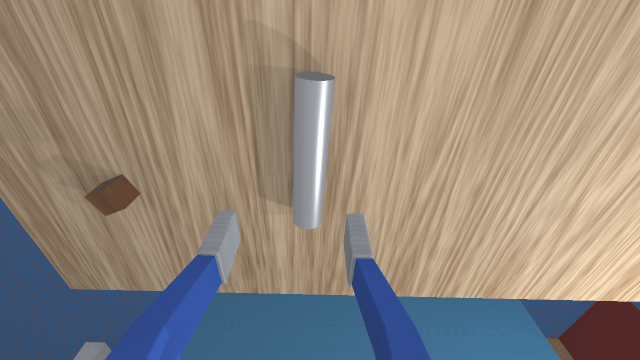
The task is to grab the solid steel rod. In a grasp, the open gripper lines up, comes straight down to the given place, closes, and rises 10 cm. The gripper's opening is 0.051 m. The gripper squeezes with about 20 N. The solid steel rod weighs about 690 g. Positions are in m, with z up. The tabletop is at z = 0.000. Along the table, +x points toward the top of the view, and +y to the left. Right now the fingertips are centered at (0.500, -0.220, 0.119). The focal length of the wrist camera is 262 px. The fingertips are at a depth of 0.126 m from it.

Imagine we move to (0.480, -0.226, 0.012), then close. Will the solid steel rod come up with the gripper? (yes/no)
yes

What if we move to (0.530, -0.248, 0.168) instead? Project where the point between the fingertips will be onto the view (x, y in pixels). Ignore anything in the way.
(377, 270)

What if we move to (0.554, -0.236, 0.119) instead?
(327, 118)

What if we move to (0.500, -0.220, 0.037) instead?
(301, 150)

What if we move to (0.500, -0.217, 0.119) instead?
(287, 227)
